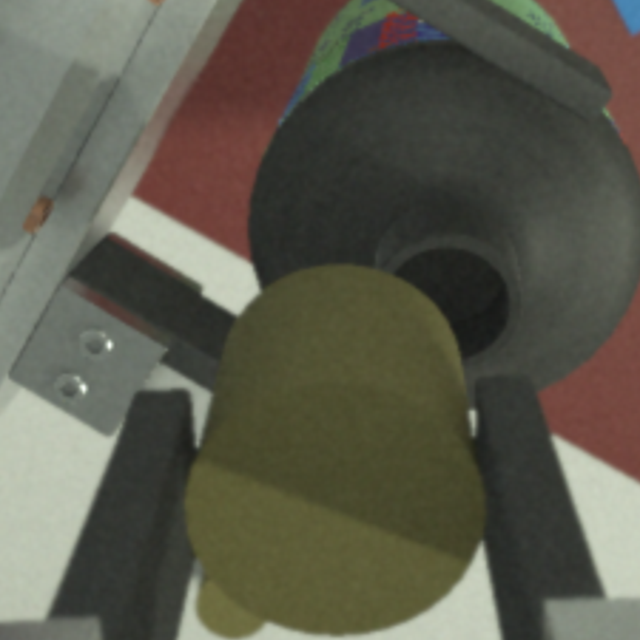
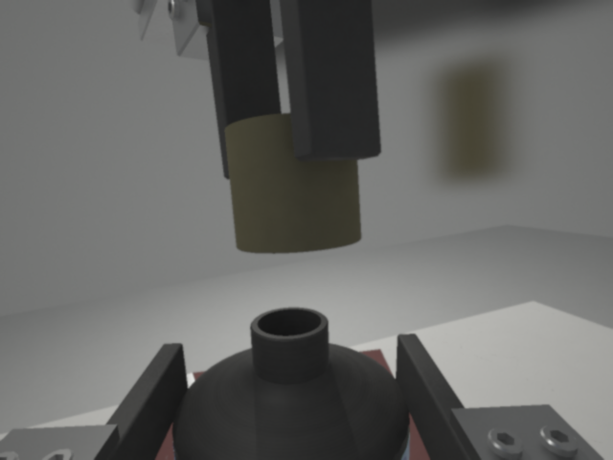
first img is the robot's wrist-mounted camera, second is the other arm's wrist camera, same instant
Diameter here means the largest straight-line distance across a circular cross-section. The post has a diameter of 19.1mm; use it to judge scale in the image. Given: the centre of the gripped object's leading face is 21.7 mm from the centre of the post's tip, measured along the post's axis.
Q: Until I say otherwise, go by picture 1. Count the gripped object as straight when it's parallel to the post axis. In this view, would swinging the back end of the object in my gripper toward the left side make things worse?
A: No

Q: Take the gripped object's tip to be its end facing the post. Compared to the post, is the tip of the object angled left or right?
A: Left.

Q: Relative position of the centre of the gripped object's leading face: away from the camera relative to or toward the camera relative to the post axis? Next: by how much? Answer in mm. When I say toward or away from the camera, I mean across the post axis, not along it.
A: 3 mm toward

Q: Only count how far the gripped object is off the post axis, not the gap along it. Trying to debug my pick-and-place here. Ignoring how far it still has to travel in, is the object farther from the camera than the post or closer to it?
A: Closer

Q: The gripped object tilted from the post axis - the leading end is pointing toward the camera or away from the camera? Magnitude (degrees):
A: 0.7° away

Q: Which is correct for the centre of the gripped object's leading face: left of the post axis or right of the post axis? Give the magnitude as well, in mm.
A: 11 mm left

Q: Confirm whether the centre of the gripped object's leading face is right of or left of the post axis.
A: Left
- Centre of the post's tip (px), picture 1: [446, 305]
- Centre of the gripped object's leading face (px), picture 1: [341, 372]
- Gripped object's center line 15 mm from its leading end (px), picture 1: [337, 461]
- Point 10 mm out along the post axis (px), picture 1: [448, 346]
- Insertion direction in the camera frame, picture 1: [0.07, -0.28, 0.96]
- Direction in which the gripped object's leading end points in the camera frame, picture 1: [0.01, -0.27, 0.96]
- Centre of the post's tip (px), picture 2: [289, 321]
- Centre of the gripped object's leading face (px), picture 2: [299, 242]
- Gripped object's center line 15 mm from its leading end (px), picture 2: [293, 166]
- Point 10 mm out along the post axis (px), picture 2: [287, 282]
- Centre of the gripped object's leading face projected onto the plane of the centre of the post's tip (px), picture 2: [302, 343]
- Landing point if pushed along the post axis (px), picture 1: [356, 279]
